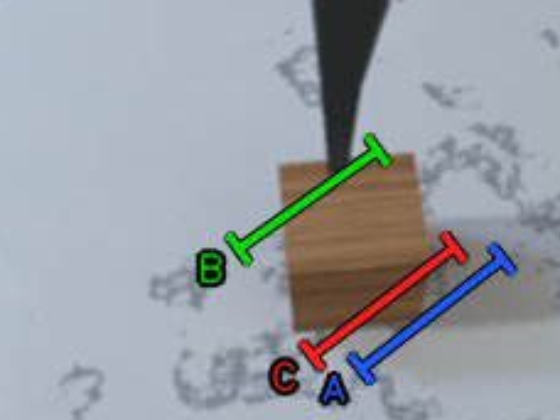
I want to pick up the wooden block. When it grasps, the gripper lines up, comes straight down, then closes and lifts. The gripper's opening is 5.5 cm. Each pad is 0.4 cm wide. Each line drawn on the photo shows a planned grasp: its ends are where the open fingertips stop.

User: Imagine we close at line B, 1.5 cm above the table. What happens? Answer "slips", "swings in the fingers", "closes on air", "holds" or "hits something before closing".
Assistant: slips
